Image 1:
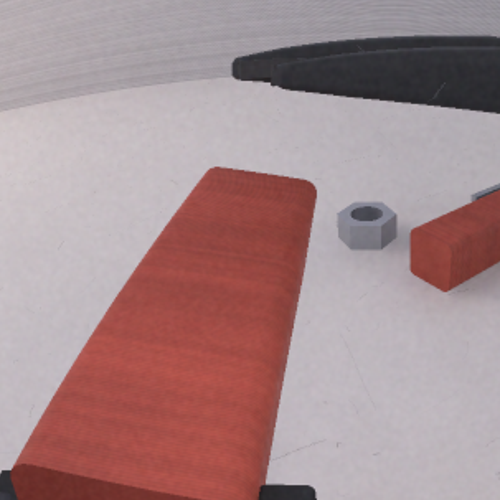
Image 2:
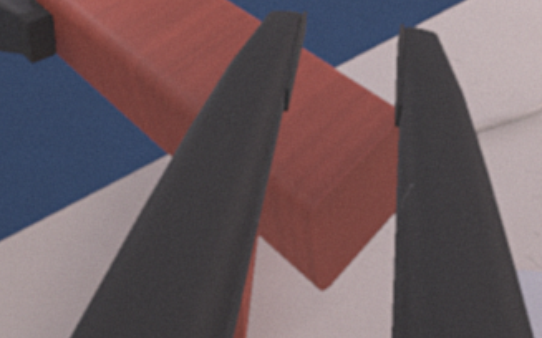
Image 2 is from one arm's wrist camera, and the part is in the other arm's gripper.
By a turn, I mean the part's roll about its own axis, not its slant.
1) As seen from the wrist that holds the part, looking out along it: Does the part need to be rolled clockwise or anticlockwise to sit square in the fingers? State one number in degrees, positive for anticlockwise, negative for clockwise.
13
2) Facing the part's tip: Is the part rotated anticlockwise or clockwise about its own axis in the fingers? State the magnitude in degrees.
Anticlockwise, 13 degrees
